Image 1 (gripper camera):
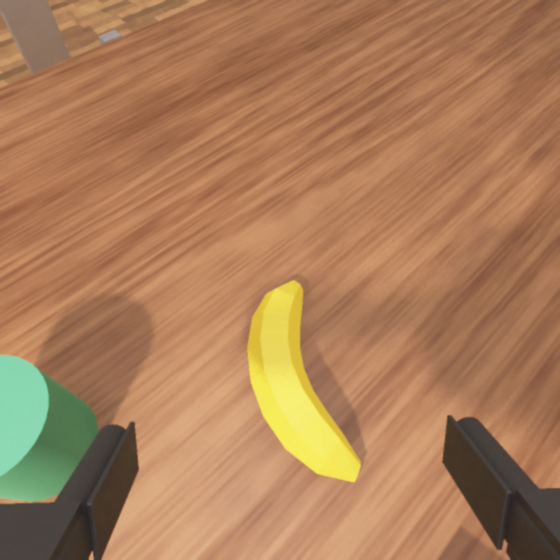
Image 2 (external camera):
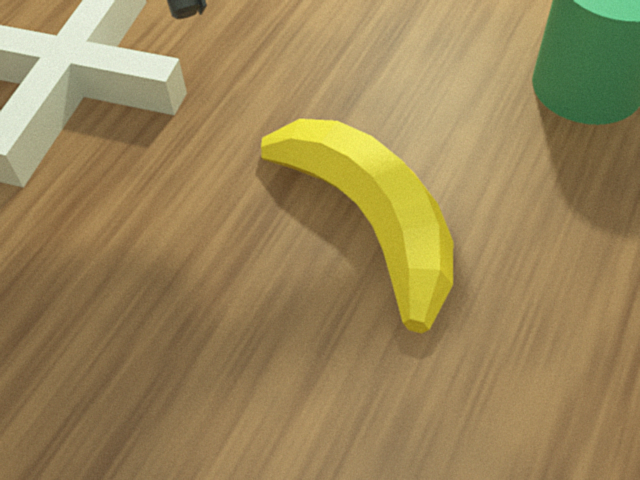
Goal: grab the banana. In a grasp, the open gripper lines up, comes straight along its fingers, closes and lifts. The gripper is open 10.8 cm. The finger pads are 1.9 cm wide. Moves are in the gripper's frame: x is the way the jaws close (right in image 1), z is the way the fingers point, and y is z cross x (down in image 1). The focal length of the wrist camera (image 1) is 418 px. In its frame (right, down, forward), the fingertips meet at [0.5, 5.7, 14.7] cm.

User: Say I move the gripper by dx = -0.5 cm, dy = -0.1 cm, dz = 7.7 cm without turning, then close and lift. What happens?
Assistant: The fingers miss it, and close on air.

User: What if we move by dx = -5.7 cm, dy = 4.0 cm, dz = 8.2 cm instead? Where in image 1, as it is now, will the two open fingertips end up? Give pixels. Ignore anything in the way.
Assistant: [82, 419] and [277, 415]

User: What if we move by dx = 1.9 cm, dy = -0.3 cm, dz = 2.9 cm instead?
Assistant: [203, 394] and [461, 389]

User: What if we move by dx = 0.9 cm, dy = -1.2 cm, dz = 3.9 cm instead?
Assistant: [182, 364] and [428, 360]

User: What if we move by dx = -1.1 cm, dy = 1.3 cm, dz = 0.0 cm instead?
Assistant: [107, 478] and [409, 470]
